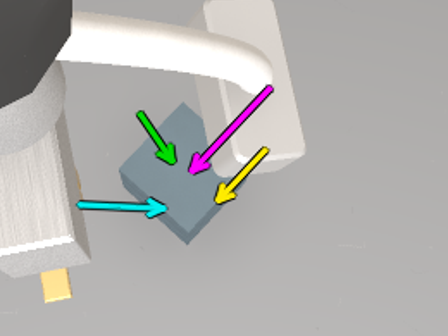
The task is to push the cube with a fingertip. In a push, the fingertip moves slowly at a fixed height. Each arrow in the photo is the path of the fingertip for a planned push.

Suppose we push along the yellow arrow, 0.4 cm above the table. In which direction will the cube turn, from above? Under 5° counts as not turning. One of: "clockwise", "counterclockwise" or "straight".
clockwise
